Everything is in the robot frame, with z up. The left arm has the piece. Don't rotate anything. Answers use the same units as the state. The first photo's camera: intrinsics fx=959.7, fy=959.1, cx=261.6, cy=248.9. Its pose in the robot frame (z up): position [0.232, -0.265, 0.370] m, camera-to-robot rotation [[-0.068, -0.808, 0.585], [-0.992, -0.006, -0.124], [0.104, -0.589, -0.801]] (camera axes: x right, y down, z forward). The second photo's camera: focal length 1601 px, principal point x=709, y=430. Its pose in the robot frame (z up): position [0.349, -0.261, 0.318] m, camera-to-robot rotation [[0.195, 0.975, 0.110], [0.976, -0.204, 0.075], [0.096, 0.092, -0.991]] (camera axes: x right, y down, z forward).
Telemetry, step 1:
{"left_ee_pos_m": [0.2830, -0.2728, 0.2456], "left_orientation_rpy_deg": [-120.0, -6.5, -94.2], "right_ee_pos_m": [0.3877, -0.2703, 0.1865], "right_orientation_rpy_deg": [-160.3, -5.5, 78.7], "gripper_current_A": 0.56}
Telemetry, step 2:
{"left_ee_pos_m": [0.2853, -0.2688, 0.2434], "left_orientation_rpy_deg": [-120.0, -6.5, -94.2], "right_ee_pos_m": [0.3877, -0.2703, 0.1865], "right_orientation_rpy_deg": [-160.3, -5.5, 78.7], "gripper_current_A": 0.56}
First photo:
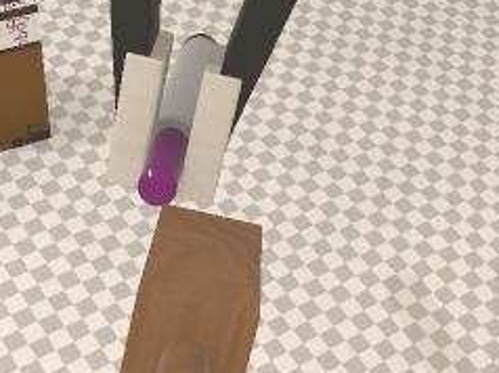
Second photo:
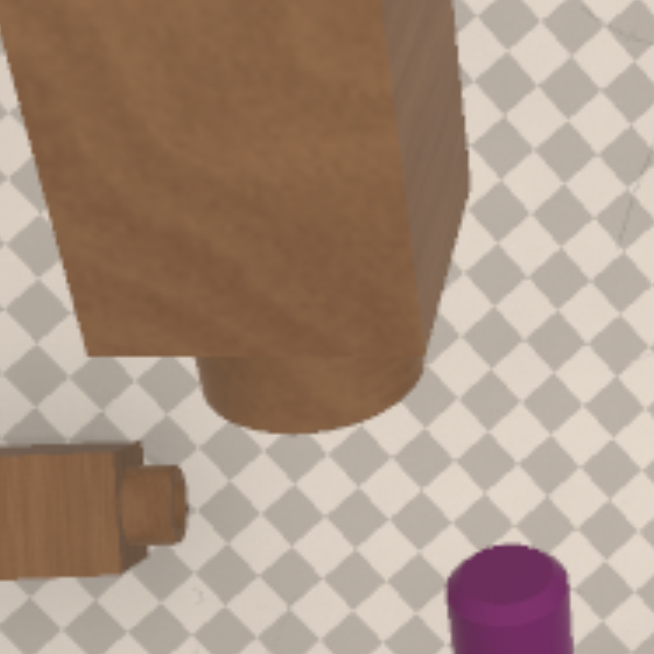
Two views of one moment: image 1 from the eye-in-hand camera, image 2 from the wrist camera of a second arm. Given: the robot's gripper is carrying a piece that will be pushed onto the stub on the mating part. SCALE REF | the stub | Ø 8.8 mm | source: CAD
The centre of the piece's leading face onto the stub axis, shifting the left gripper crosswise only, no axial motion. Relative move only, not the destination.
[0.0048, 0.0115, 0.0055]

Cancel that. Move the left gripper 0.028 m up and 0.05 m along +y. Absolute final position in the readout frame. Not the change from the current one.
[0.2853, -0.2188, 0.2714]
